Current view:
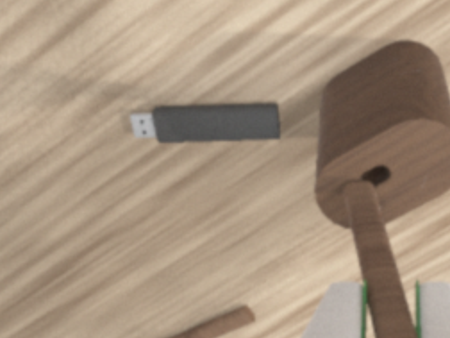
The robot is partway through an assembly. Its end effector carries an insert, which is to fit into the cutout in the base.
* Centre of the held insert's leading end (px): (358, 190)
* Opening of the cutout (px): (375, 177)
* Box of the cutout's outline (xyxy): [359, 165, 390, 188]
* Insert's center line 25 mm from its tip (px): (373, 246)
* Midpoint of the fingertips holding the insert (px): (391, 296)
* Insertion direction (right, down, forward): [-0.05, -0.54, 0.84]
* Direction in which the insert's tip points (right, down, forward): [-0.16, -0.48, 0.86]
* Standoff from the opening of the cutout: 2.0 mm
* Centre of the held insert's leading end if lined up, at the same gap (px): (375, 181)
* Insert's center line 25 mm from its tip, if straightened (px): (360, 253)
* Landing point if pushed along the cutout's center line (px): (358, 185)
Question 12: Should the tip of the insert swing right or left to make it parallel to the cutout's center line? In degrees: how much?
6.5° right
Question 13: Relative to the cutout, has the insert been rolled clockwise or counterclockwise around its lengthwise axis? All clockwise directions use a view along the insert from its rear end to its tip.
Clockwise
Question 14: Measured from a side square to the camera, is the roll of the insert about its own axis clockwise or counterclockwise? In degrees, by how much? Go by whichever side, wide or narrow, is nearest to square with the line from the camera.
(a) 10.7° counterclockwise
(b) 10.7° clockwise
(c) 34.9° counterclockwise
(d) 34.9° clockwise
b
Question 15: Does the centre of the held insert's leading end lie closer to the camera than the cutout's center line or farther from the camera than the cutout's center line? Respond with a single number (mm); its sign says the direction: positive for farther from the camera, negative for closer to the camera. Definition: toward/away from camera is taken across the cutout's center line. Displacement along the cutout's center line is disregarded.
2.3
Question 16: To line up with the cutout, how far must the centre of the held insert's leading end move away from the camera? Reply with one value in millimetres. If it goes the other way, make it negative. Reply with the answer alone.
-2.3
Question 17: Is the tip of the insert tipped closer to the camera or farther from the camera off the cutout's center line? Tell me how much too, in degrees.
3.8° farther
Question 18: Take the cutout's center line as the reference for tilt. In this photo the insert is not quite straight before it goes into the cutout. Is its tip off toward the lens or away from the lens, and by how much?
Away from the lens, 3.8°
